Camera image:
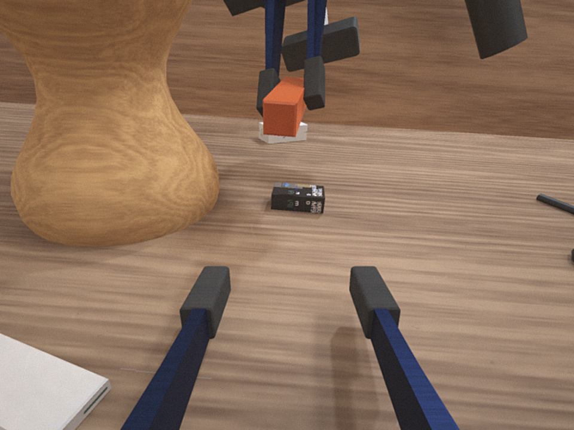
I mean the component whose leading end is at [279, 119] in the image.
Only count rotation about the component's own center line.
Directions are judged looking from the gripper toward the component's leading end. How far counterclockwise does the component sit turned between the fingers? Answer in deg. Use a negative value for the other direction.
16
